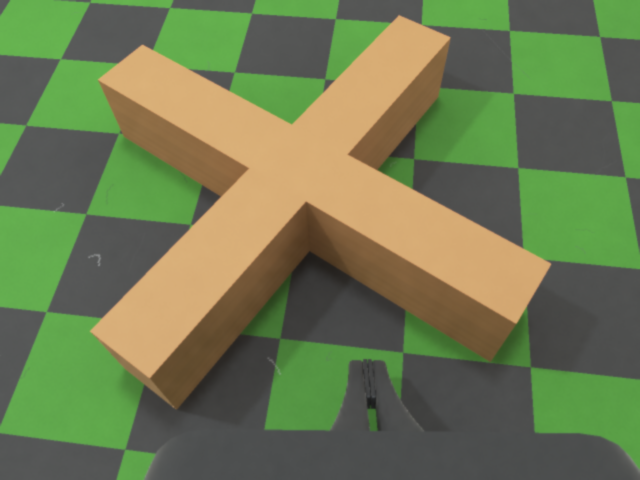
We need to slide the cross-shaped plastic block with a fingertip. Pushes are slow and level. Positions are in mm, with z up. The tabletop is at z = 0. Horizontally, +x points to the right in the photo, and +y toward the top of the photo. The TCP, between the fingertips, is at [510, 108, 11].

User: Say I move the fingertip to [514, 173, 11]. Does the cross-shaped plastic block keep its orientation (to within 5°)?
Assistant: No

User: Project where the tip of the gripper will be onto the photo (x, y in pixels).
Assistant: [370, 191]

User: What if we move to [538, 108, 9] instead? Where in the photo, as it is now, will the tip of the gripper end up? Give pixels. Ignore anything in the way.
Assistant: [456, 365]
